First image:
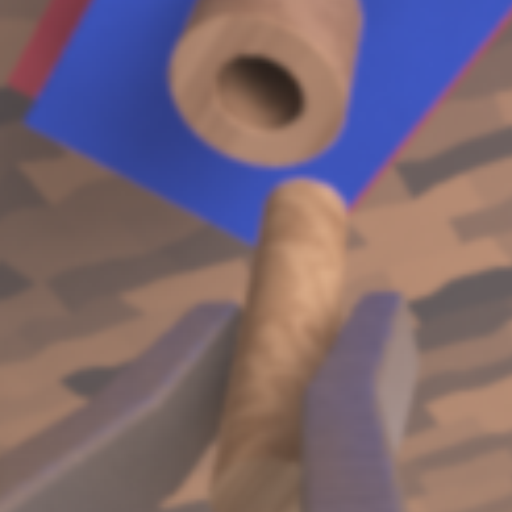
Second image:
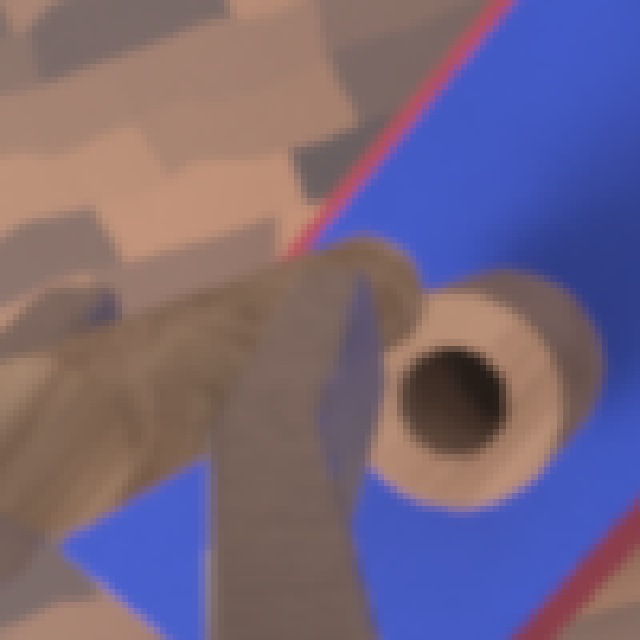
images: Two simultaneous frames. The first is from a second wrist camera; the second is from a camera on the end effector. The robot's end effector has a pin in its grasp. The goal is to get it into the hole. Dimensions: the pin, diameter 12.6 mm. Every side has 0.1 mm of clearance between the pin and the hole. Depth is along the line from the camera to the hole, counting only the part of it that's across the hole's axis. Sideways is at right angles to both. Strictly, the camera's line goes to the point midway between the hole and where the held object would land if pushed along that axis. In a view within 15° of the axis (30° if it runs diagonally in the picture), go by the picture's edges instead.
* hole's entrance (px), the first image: (259, 95)
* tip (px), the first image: (305, 215)
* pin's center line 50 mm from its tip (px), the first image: (278, 426)
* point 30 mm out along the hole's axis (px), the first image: (225, 207)
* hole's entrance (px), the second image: (454, 400)
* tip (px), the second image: (368, 293)
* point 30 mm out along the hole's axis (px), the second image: (379, 449)
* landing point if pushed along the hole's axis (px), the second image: (402, 283)
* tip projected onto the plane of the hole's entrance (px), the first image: (315, 169)
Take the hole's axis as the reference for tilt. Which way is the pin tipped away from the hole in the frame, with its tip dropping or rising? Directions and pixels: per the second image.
rising
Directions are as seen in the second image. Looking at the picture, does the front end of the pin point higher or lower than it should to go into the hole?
higher
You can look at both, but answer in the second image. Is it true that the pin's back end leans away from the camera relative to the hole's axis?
yes
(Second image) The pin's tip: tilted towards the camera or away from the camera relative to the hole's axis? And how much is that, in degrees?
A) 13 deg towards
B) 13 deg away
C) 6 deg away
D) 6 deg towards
D
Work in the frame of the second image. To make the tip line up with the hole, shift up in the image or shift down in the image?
down
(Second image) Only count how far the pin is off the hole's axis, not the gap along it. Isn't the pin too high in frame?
Yes
